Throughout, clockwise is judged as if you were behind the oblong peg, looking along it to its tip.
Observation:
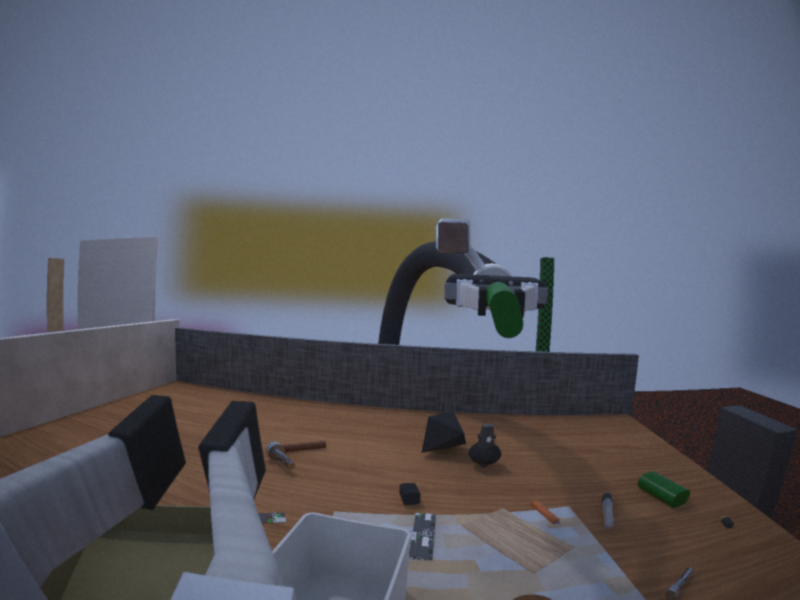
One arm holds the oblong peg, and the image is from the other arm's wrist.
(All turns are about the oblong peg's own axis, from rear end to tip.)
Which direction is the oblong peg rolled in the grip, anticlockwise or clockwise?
clockwise
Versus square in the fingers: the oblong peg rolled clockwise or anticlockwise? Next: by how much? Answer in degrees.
clockwise, 18°
